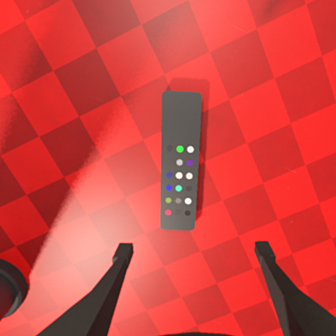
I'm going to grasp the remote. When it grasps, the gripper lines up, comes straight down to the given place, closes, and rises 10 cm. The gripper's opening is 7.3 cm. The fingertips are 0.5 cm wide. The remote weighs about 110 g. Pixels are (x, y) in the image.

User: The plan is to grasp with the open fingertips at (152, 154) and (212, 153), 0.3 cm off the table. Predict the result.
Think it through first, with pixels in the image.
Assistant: Way in: clear.
The fingers overlap it by 1.4 cm from their tips.
Width at the pads: 4.4 cm
Once gripped, the pads press on it head-on.
Weight: about 110 g
Center of mass: (179, 163), 1.1 cm horizontally from the middle of where it's gripped
The pads can hold that.
Answer: It's held firmly, and lifts cleanly.
